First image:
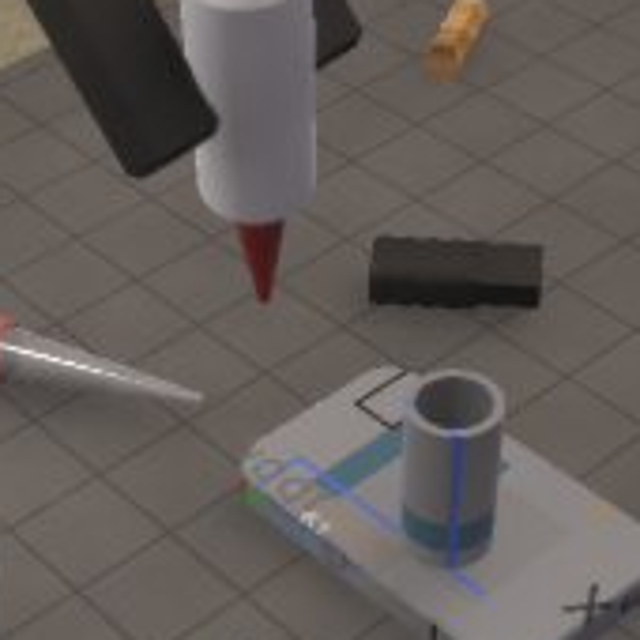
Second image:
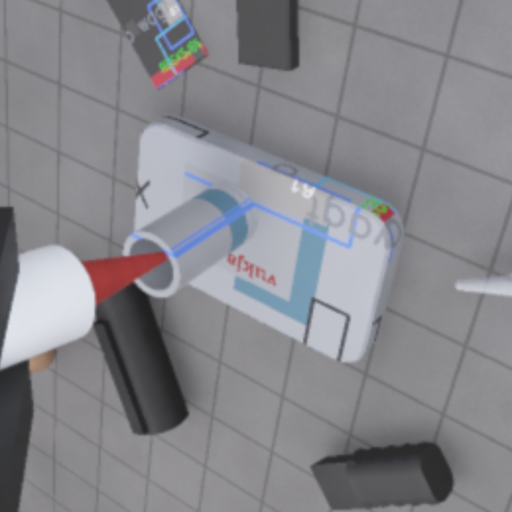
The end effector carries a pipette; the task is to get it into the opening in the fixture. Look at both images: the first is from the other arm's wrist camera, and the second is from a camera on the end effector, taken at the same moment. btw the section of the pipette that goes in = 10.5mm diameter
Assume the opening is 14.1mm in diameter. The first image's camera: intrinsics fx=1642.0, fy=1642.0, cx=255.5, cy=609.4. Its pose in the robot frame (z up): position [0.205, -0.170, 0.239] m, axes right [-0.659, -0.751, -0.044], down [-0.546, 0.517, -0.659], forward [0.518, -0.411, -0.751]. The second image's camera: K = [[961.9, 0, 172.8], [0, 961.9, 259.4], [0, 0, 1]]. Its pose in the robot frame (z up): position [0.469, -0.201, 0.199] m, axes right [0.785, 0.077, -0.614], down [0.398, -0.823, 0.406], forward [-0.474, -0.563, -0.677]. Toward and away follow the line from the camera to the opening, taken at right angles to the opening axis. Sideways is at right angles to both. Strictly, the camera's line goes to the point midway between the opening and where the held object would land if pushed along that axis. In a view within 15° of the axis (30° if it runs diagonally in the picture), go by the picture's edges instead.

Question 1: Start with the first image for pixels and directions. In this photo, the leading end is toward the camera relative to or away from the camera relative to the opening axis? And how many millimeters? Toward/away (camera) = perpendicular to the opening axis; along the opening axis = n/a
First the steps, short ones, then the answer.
The first image: leading end at (264, 298), opening at (454, 402)
The second image: leading end at (163, 256), opening at (151, 264)
Let g be the gap along the axis, d the offset away from the first image's camera, and s the offset to the right in the first image
s ≈ -32.8 mm
In the first image it looks 15.7 mm out along the axis: 0.75 g + 0.66 d + 0.05 s = 15.7
In the second image it looks 0.0 mm across the axis (down is positive): 1.0 d - 0.06 s = 0.0
Solving: g = 24.9 mm, d = -2.0 mm
Answer: Toward, 2.0 mm
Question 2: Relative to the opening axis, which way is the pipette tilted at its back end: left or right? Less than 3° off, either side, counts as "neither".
neither
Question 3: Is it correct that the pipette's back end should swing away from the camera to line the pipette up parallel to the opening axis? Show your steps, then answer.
Leading end at (264, 298)
50 mm back along its center line: (249, 57)
If it were straight, that would be at (250, 20)
The difference has a component of 32.3 px toward the camera
At about 3.69 px/mm, that's 32.3 / 3.69 = 8.8 mm
Its back end leans asin(8.8 / 50) = 10° that way, so its leading end points away from the camera
Answer: Yes
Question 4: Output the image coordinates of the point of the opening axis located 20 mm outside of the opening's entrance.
(460, 313)
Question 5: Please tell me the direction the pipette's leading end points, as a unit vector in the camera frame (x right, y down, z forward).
[0.04, 0.52, 0.85]
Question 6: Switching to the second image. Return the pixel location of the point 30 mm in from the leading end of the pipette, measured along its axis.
(48, 297)
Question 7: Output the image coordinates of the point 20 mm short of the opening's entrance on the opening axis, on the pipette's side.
(96, 300)
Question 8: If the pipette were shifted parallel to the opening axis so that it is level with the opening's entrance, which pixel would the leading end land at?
(233, 211)
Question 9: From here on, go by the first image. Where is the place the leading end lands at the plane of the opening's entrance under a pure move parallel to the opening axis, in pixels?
(269, 410)
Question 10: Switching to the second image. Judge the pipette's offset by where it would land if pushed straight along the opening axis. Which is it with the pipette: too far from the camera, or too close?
Too close to the camera, 32.8 mm.
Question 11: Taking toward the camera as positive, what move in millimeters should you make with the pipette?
-32.8 mm
